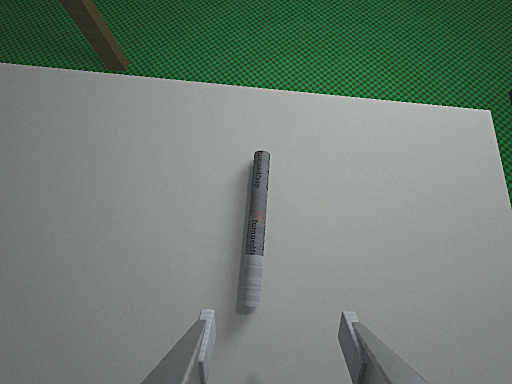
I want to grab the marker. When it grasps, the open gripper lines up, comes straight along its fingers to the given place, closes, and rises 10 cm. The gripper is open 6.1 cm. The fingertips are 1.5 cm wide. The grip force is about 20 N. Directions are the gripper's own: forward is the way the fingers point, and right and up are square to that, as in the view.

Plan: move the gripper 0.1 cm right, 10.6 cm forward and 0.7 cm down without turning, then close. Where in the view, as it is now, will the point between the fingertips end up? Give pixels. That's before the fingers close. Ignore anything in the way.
(270, 230)

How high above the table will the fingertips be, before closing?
1.1 cm

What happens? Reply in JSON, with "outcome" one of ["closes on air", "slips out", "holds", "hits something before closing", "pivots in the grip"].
{"outcome": "holds"}
